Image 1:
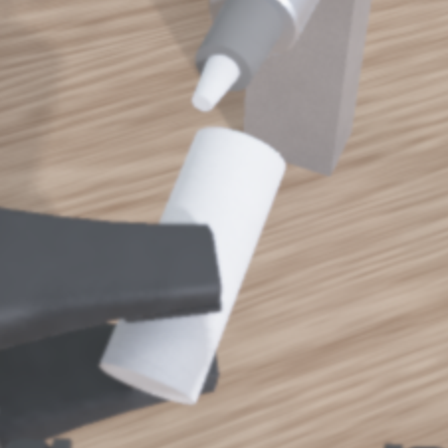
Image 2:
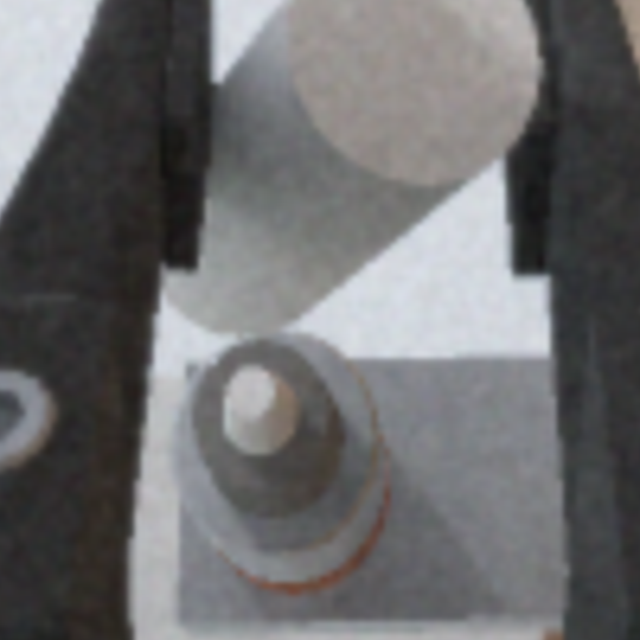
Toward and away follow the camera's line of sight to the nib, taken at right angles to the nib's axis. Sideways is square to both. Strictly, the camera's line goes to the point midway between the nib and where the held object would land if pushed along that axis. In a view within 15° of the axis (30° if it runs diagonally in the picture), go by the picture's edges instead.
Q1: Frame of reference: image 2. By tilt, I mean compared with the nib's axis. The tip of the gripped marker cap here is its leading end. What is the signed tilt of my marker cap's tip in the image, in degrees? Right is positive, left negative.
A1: -19.5°

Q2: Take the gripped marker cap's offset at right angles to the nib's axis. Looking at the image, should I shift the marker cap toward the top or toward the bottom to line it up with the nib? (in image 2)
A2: Shift it toward the bottom of the image.
